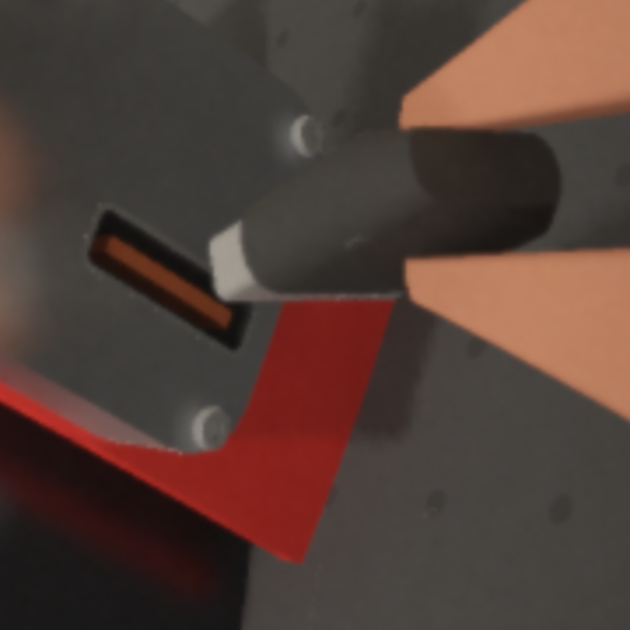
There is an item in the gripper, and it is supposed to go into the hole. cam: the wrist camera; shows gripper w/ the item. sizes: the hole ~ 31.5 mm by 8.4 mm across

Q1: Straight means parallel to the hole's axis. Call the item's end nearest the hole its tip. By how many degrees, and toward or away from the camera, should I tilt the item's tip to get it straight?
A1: 3.7 degrees, toward the camera.

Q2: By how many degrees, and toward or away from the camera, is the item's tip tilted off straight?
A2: 3.7 degrees, away from the camera.

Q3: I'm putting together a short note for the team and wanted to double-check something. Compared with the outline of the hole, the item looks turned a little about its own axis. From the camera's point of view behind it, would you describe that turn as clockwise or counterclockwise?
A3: Counterclockwise

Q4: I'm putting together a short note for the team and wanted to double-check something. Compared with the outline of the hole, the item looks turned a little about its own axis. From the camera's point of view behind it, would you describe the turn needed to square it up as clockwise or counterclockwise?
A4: Clockwise

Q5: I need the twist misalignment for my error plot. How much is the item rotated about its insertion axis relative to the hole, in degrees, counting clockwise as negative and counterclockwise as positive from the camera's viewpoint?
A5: 25.4°

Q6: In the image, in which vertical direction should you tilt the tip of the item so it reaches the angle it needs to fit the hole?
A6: Up

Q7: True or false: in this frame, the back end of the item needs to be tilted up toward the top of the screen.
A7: False

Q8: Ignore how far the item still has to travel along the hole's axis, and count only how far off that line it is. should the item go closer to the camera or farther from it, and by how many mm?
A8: closer to the camera, 1.8 mm

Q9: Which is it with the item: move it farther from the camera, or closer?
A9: Move it closer to the camera, 1.8 mm.

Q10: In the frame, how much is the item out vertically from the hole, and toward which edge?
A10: 1.1 mm, toward the top edge
